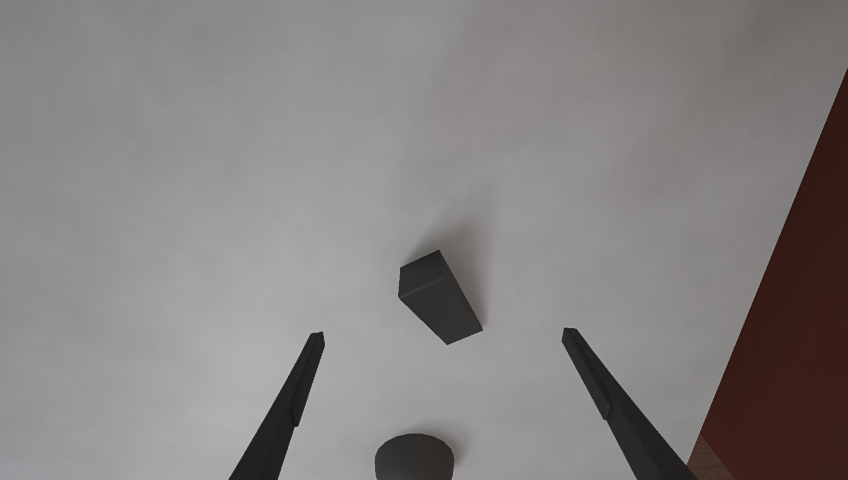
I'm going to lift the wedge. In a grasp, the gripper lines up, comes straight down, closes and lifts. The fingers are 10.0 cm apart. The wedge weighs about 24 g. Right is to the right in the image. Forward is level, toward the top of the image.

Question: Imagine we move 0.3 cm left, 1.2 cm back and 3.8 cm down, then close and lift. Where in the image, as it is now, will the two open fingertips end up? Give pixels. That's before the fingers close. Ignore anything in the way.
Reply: (337, 308) and (526, 305)

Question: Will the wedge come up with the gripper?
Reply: No.

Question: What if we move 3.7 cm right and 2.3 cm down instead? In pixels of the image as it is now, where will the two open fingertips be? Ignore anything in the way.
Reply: (412, 305) and (620, 301)

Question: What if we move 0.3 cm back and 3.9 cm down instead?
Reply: (342, 292) and (533, 289)

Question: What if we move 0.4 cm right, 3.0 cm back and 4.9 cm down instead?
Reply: (357, 323) and (530, 320)

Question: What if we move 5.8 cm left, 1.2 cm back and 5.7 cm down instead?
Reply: (247, 289) and (423, 287)

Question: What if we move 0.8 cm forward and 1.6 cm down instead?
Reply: (330, 300) and (551, 296)

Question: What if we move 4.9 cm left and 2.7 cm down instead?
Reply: (235, 301) and (442, 298)

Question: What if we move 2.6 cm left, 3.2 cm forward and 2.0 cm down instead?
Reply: (265, 247) and (498, 244)
